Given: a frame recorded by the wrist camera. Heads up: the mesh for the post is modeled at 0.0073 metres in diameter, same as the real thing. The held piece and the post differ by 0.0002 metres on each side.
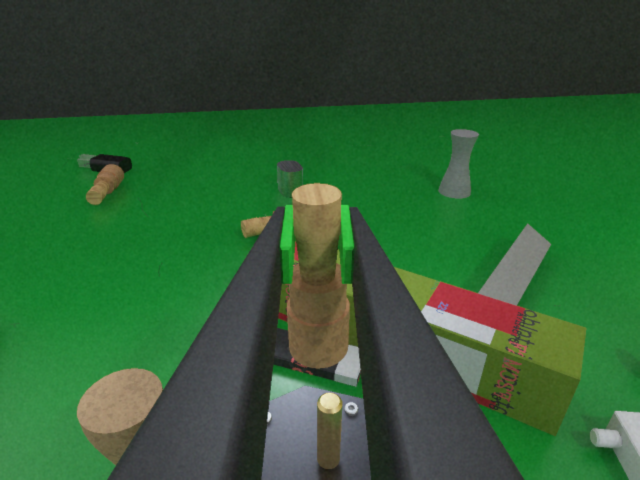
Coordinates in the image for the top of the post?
[329, 400]

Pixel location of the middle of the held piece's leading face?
[318, 346]

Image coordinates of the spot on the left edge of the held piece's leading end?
[289, 346]

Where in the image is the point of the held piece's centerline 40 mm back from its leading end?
[317, 221]

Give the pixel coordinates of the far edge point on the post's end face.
[329, 393]

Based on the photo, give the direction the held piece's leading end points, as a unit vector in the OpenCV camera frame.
[0.01, 0.85, 0.52]

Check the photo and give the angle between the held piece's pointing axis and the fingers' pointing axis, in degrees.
88.8°

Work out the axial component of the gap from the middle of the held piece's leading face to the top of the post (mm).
15 mm

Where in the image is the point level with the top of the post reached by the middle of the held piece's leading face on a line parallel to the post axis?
[318, 384]

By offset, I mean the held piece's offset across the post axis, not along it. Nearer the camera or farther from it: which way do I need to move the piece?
Nearer the camera.

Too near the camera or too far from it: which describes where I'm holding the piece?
Too far from it.

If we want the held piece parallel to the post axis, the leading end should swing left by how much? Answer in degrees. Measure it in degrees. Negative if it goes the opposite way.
0.8
